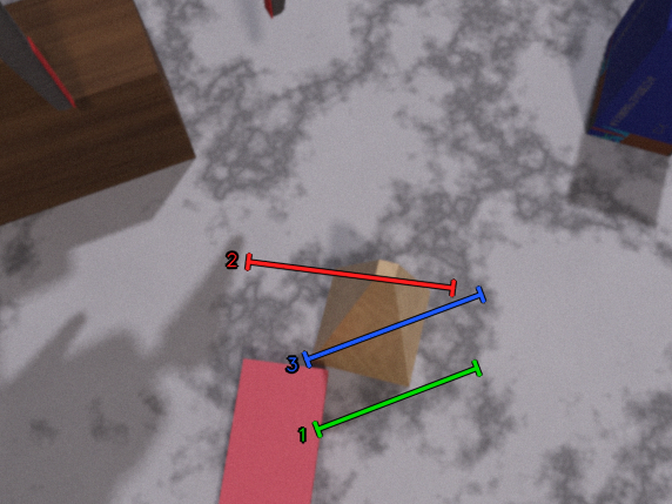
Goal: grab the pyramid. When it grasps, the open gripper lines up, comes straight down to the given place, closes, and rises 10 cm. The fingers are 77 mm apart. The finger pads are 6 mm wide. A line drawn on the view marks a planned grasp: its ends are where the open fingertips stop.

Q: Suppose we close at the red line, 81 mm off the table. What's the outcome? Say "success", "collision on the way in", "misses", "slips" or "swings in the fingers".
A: success
